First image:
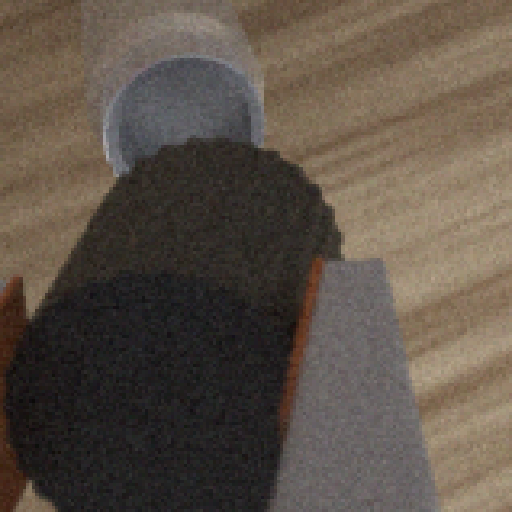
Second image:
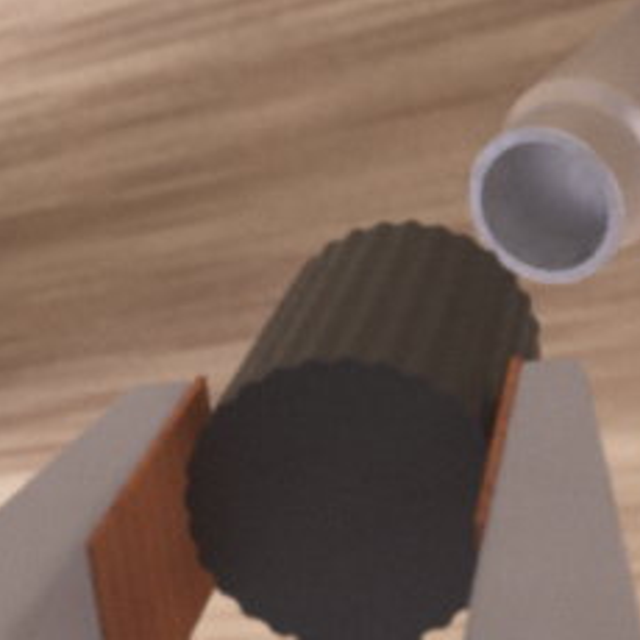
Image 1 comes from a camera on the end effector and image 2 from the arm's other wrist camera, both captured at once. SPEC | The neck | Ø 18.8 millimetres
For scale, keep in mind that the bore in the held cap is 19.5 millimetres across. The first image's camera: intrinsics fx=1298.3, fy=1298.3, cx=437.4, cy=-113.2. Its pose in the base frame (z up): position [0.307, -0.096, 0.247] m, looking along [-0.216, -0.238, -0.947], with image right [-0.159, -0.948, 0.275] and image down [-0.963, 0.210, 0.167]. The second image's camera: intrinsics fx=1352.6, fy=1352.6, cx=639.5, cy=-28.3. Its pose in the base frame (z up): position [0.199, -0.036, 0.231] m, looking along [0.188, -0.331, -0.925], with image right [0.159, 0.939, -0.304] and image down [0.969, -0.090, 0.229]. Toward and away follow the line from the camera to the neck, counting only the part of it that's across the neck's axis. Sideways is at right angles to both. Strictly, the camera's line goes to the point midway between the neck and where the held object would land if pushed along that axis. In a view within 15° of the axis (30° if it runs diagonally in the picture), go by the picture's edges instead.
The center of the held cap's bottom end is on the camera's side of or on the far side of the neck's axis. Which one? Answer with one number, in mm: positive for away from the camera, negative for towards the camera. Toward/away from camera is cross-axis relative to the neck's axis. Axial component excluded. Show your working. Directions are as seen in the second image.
The second image: leading end at (409, 344), neck at (543, 207)
The first image: leading end at (218, 254), neck at (186, 132)
Let g be the gap along the axis, d the offset away from the second image's camera, and s the offset to the right in the second image
s ≈ -0.2 mm
In the second image it looks 16.8 mm out along the axis: 0.53 g + 0.85 d = 16.8
In the first image it looks 11.7 mm out along the axis: 0.35 g - 0.57 d - 0.74 s = 11.7
Solving: g = 32.3 mm, d = -0.4 mm
Final answer: -0.4
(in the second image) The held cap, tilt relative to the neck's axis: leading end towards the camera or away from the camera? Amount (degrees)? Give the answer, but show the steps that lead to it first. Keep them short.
Leading end at (409, 344)
20 mm back along its center line: (360, 471)
If it were straight, that would be at (287, 472)
The difference has a component of 43.8 px towards the camera
At about 10.22 px/mm, that's 43.8 / 10.22 = 4.3 mm
Its tail end leans asin(4.3 / 20) = 12° that way, so its leading end points away from the camera
Final answer: away, 12°
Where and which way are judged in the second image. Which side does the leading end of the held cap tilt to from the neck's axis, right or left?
left
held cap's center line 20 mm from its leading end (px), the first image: (171, 379)
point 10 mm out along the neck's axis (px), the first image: (194, 163)
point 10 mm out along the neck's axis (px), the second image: (508, 244)
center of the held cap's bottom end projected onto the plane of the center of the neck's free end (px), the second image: (543, 204)
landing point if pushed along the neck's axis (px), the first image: (186, 134)
